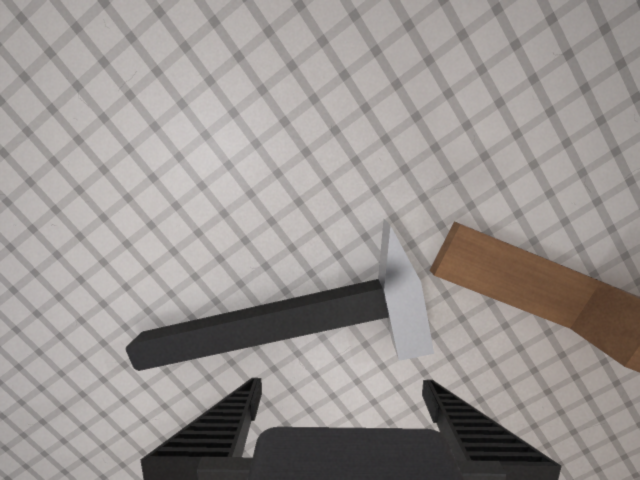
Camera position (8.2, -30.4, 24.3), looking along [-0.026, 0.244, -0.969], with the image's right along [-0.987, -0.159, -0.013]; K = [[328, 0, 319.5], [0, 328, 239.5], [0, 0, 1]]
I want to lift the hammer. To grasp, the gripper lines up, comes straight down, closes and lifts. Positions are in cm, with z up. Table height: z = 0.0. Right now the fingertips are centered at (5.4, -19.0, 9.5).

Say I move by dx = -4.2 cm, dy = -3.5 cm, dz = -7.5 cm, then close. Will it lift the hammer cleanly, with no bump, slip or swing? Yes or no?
Yes
